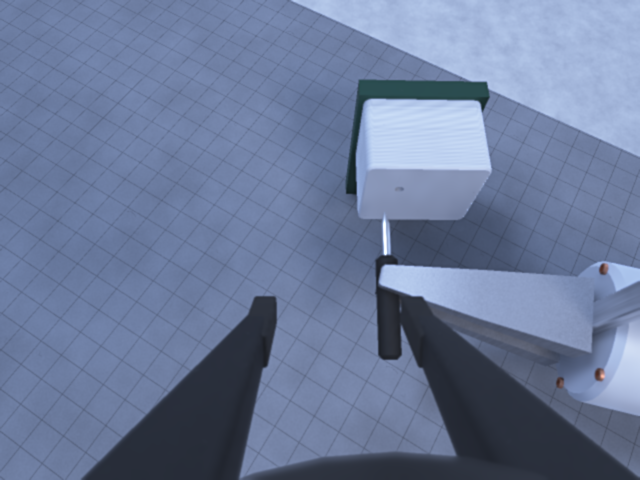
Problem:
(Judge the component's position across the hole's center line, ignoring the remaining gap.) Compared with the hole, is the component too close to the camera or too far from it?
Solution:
Too close

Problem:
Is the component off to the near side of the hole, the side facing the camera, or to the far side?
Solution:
near

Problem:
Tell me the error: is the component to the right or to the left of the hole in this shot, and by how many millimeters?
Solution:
To the left, 7.4 millimeters

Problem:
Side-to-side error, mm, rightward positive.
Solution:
-7.4 mm

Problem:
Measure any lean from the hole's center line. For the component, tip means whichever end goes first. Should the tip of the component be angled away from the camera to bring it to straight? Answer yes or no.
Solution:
yes
